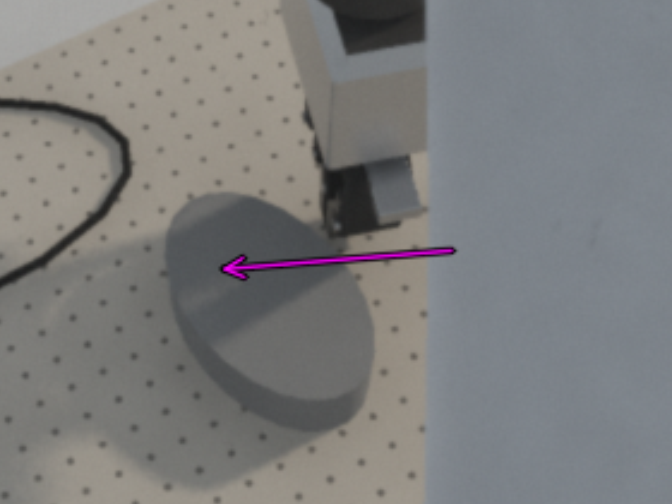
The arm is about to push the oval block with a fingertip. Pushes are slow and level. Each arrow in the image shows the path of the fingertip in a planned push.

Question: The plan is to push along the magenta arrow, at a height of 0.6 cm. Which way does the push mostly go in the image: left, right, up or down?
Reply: left

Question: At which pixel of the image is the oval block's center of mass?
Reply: (267, 309)

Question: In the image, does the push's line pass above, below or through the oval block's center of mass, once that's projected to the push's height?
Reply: Above it

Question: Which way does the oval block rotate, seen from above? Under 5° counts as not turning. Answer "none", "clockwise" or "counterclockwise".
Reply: counterclockwise
